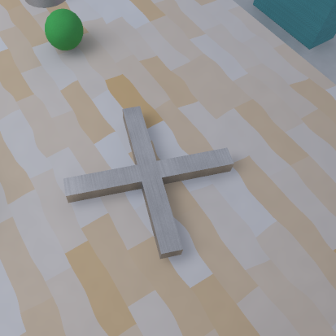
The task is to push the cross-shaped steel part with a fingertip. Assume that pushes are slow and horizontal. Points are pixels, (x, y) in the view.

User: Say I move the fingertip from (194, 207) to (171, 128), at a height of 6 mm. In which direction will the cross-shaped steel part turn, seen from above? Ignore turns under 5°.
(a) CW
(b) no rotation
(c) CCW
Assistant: c

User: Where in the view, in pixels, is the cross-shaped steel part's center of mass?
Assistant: (149, 174)

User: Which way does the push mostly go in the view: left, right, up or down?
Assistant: up
